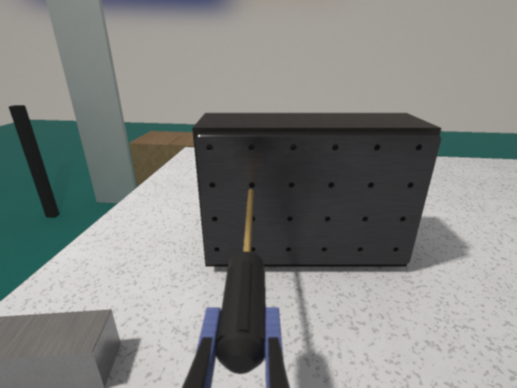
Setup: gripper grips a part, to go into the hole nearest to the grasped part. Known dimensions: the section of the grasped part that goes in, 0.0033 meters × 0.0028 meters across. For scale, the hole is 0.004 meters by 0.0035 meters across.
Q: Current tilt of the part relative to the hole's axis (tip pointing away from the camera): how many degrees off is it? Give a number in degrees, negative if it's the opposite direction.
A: 0.0

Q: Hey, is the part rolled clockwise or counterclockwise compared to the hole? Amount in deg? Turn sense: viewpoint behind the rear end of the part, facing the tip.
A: Hard to tell from this view: probably between 8.0 degrees counterclockwise and 56.0 degrees counterclockwise. I'd look again from closer, or from another side.

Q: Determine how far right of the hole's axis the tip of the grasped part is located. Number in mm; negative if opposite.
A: 0

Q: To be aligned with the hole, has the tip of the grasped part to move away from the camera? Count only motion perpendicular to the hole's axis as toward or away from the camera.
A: no
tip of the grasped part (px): (250, 191)
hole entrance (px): (252, 185)
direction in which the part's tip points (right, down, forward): [0.00, -0.43, 0.90]
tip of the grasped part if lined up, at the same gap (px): (251, 188)
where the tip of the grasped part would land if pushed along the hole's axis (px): (251, 188)
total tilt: 0.0 degrees
